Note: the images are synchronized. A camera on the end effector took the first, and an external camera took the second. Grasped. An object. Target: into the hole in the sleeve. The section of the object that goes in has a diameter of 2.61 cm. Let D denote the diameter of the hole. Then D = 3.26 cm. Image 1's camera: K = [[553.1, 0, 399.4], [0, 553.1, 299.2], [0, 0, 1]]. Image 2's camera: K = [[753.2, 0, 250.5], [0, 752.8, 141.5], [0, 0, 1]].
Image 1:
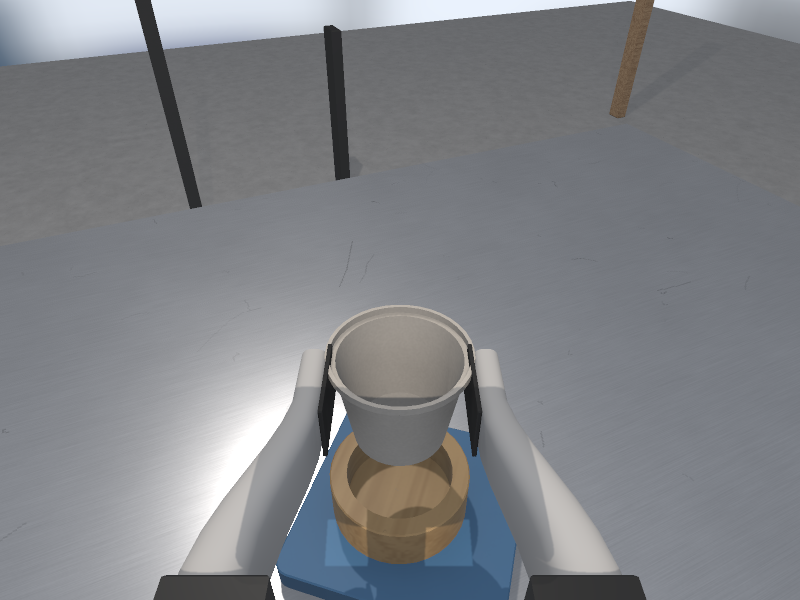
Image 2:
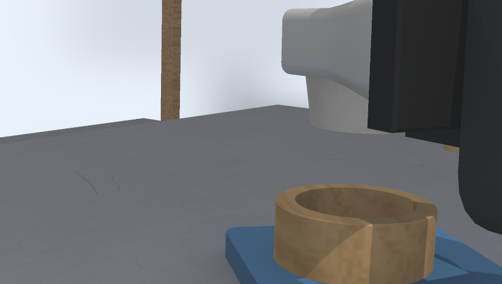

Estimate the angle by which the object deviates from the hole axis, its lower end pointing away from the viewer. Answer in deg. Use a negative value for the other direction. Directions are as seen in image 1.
0
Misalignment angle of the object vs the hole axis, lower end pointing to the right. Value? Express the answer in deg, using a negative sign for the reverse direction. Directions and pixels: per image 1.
0
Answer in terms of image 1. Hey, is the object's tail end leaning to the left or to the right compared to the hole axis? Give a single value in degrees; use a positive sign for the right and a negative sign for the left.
0
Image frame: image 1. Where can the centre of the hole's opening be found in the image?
[399, 469]
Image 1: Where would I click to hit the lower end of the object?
[399, 426]
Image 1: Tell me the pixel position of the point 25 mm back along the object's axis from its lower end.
[399, 364]
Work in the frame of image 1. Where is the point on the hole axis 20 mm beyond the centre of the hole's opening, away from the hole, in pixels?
[399, 427]
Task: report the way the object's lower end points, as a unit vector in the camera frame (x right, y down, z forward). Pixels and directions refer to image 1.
[0.00, 0.78, 0.62]
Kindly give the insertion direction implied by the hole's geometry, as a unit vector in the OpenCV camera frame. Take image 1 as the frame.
[0.00, 0.78, 0.62]
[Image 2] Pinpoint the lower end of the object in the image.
[360, 125]
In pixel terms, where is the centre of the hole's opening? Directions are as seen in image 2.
[355, 201]
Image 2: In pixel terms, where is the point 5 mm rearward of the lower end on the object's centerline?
[361, 106]
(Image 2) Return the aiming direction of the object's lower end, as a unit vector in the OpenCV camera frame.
[-0.03, 0.98, 0.17]
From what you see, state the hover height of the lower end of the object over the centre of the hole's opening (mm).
20.7 mm
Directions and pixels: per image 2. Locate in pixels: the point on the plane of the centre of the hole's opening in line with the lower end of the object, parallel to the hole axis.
[355, 201]
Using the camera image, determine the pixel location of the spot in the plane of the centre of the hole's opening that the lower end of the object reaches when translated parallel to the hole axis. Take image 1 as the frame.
[399, 469]
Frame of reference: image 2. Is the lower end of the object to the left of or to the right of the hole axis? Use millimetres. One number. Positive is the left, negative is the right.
-0.1
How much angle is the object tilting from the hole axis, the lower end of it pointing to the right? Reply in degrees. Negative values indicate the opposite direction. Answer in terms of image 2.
0
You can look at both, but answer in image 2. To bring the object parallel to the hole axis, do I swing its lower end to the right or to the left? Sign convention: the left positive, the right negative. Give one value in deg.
0
